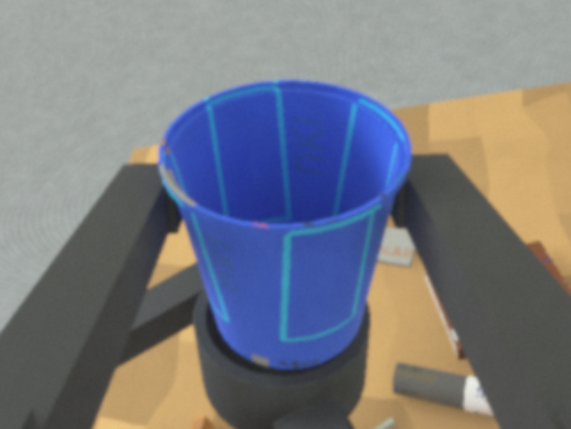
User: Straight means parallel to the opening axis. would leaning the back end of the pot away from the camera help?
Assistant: yes
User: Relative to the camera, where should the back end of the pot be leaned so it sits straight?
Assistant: Away from the camera
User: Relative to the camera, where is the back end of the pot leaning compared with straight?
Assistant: Toward the camera
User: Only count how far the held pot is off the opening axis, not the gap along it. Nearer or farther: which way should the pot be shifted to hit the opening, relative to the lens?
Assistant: Farther
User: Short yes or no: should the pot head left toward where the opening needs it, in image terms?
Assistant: Yes
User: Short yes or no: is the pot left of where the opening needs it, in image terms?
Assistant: No
